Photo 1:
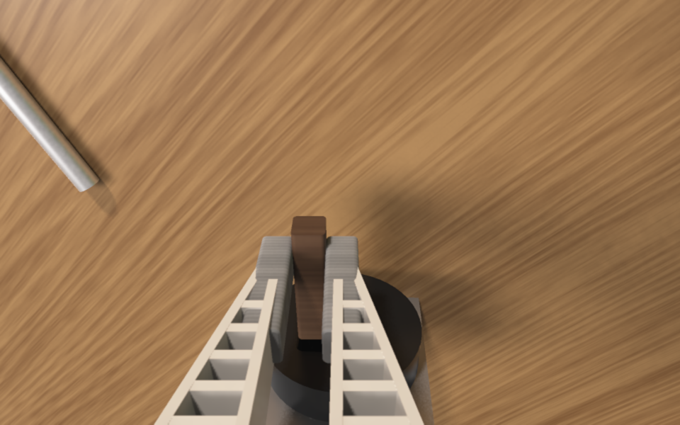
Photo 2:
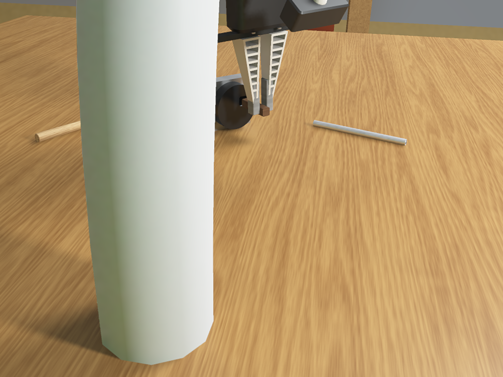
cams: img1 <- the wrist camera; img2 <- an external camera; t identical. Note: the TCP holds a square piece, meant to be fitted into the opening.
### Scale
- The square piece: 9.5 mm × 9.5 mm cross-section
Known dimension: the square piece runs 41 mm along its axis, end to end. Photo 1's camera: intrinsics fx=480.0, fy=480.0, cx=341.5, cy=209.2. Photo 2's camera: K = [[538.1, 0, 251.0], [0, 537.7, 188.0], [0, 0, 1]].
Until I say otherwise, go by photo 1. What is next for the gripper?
Turn the square piece 3° clockwise, as seen from its tail end. Move the square piece 1.0 mm closer to the camera. Then push it straight in.
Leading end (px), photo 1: [313, 328]
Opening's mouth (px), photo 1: [315, 337]
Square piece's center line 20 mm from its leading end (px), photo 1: [311, 281]
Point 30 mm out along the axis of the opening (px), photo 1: [311, 267]
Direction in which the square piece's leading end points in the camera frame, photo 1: [0.00, 0.84, 0.54]
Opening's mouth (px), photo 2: [243, 100]
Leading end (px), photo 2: [245, 102]
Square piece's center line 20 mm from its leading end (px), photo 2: [255, 107]
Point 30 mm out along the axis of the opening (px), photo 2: [258, 107]
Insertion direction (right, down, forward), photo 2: [-0.58, -0.38, 0.71]
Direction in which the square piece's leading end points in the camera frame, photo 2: [-0.58, -0.38, 0.71]
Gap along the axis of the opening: 3.6 mm
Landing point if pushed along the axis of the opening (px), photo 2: [243, 101]
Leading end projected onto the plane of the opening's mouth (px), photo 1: [314, 335]

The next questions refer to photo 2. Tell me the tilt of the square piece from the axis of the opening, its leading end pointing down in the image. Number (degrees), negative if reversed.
0
